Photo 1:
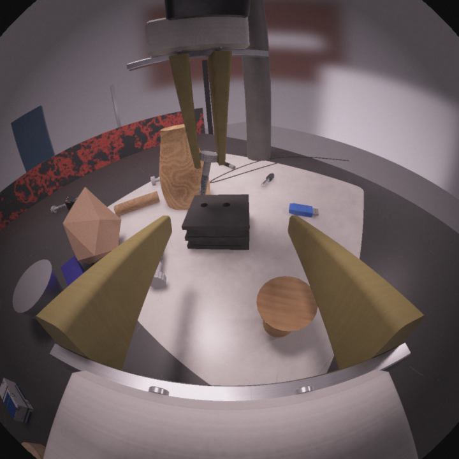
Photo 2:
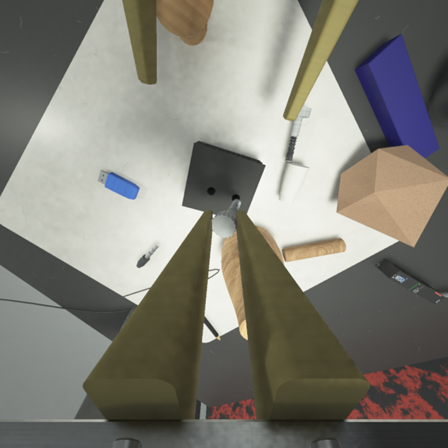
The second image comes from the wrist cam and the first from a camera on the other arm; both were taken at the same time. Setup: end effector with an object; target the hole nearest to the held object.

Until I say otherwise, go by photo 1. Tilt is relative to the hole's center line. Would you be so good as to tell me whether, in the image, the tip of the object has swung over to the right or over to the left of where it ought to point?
It has swung 16° over to the left.
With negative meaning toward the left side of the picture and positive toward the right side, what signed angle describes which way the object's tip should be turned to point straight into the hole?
+16°
